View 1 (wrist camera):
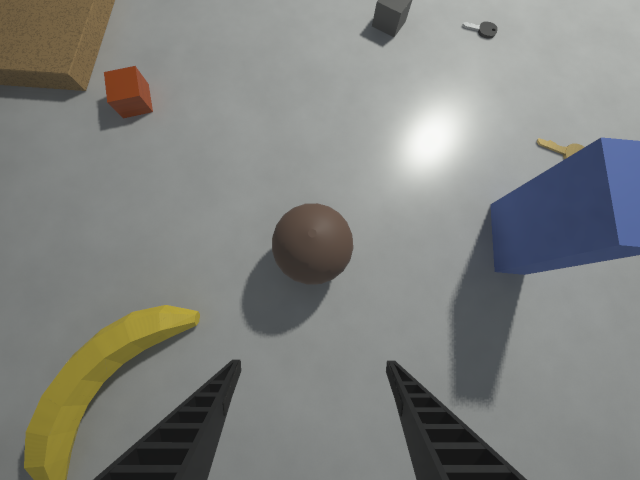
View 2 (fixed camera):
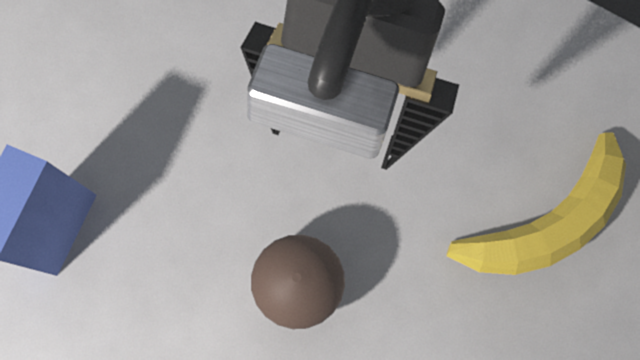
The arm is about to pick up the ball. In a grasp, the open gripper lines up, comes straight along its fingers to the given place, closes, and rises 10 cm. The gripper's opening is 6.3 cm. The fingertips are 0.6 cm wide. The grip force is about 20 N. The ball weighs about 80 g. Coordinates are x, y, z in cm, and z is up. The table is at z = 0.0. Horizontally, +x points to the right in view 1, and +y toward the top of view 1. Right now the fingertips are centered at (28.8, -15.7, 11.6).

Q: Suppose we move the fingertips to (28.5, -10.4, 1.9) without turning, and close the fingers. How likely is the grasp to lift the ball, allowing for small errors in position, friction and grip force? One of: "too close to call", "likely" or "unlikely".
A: unlikely

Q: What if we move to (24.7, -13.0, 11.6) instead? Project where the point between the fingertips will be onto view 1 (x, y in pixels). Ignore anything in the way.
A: (224, 301)

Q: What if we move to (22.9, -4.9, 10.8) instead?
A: (208, 151)
